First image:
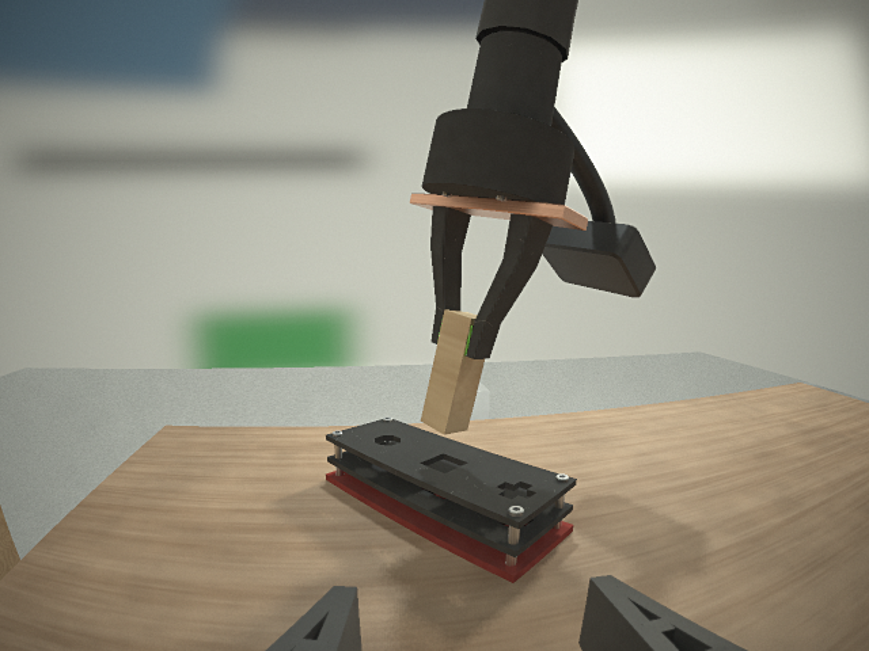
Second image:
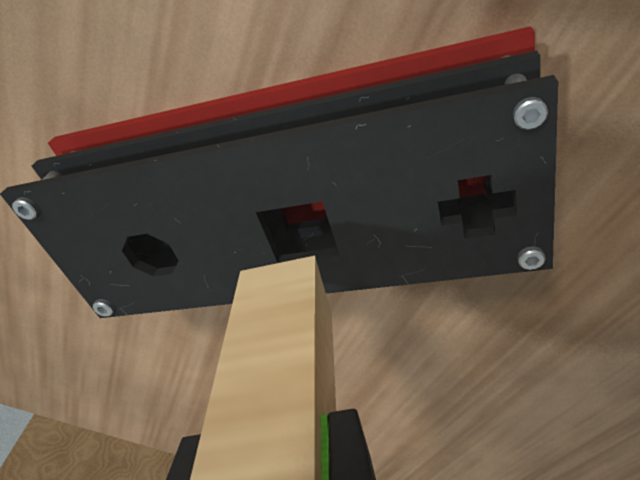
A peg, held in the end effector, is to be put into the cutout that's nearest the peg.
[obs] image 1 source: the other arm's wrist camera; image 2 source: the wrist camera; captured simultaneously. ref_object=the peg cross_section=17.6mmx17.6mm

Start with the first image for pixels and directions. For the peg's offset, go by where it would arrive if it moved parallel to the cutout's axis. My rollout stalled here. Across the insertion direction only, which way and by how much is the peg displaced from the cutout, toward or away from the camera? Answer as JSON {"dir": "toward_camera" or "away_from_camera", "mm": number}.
{"dir": "toward_camera", "mm": 0.9}
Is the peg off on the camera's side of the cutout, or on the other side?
the camera's side
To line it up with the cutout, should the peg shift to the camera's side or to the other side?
the other side
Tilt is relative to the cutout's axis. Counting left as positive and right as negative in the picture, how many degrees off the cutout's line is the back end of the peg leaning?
-12°
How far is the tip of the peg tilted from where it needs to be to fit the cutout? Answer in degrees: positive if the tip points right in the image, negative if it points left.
-12°
